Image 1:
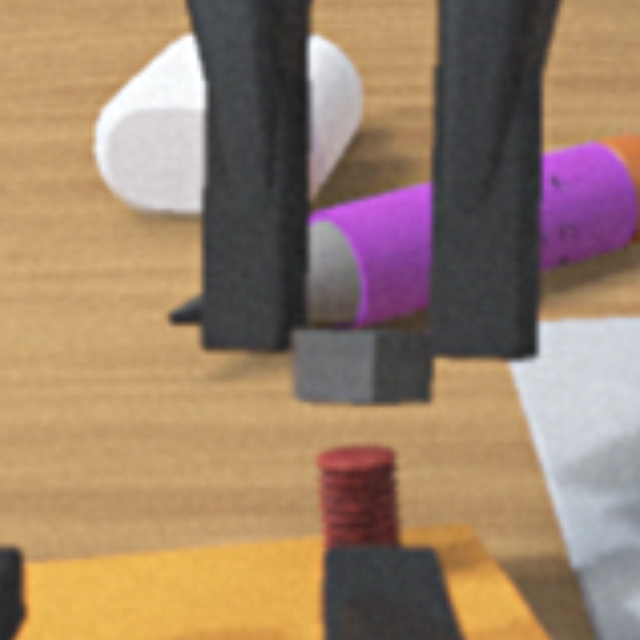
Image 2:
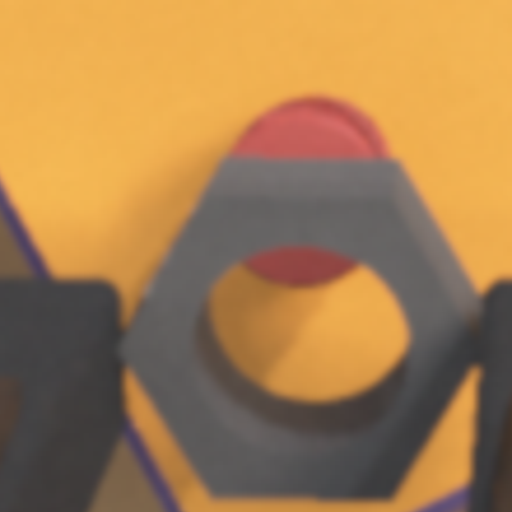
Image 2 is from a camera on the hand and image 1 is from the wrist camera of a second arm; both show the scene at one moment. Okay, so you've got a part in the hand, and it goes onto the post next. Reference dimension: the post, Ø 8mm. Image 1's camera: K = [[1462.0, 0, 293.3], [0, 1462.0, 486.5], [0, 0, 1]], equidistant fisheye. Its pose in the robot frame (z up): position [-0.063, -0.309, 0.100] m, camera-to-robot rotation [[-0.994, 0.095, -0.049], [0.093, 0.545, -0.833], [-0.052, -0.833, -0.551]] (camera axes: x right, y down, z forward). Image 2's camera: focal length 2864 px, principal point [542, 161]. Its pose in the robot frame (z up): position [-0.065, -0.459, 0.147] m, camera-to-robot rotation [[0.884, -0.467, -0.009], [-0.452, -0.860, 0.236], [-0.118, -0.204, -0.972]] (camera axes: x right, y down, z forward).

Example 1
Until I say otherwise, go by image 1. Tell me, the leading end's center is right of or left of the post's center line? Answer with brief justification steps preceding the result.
Leading end at [360, 401], post at [355, 453]
Gap along the axis ≈ 4.3 mm
Pushed straight on, it lands at [363, 444]
Its miss has a component of 8.6 px right
Scale that way ≈ 10.4 px/mm
Offset = 8.6 / 10.4 = 0.8 mm
=> right
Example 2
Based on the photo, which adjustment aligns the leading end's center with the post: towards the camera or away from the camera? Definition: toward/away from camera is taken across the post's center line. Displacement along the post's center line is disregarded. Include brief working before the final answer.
Leading end at [360, 401], post at [355, 453]
Gap along the axis ≈ 4.3 mm
Pushed straight on, it lands at [363, 444]
Its miss has a component of 8.9 px away from the camera
Scale that way ≈ 2.35 px/mm
Offset = 8.9 / 2.35 = 3.8 mm
=> towards
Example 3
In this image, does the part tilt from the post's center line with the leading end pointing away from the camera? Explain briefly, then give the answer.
If it were straight, the part would be seen about 79° from end-on
It's seen about 86° from end-on
Its back end leans 86 - 79 = 7° away from the camera, so its leading end points towards the camera
=> no
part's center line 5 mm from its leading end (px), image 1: [361, 349]
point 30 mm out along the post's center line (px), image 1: [331, 135]
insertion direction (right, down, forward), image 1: [0.08, 0.97, 0.25]
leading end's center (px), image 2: [313, 302]
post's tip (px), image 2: [301, 202]
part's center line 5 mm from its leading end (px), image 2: [303, 337]
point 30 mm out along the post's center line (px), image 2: [259, 294]
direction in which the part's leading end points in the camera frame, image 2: [0.00, -0.24, 0.97]
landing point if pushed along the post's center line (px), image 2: [317, 288]
